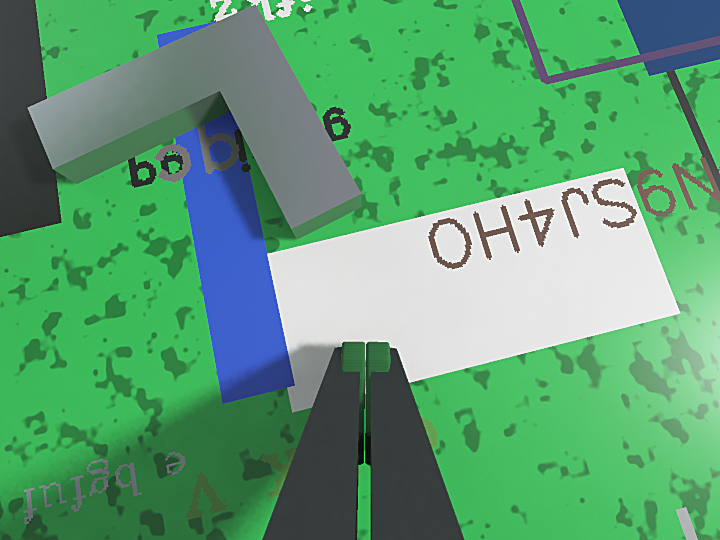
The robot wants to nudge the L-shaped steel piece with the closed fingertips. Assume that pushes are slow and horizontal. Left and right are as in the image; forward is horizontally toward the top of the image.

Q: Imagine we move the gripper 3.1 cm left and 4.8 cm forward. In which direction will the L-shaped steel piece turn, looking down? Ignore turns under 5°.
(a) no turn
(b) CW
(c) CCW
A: a

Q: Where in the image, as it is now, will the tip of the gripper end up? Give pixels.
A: [268, 201]

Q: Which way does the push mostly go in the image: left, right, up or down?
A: up

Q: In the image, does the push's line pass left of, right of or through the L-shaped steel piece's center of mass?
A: Through it

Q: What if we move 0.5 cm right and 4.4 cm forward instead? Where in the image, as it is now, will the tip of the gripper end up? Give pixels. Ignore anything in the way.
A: [380, 212]
